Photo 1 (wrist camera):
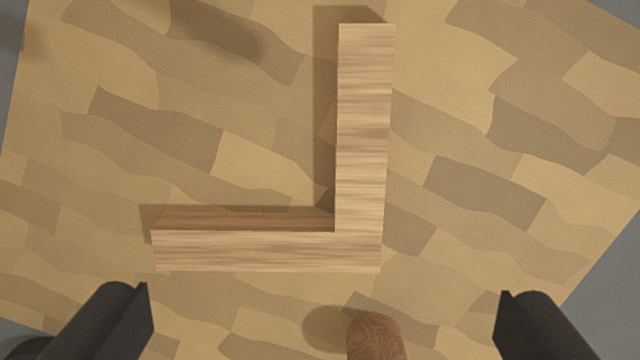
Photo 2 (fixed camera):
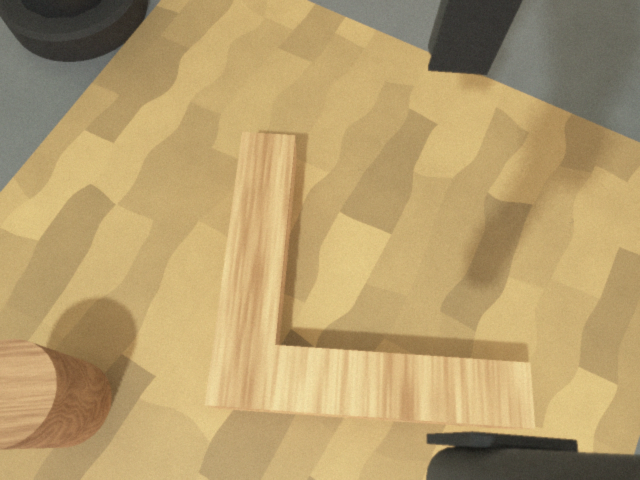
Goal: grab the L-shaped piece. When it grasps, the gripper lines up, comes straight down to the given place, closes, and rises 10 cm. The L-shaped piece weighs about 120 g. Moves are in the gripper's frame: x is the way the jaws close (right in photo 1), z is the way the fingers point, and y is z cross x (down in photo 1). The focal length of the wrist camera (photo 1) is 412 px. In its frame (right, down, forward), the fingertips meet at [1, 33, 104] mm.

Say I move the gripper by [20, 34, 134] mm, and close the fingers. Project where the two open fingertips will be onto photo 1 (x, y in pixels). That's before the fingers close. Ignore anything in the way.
[285, 208] and [433, 211]

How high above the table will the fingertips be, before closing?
29 mm

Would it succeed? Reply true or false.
false

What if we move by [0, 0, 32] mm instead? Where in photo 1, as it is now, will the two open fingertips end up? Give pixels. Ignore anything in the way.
[190, 243] and [458, 249]

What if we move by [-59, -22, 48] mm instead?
[29, 161] and [279, 165]
